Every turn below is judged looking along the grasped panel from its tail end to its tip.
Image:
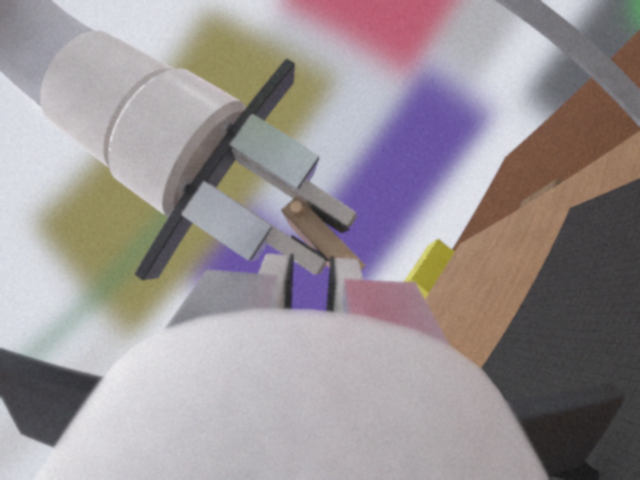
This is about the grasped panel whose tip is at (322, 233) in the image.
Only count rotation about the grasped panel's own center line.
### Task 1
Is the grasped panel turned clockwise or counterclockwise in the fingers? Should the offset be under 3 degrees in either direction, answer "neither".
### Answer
counterclockwise
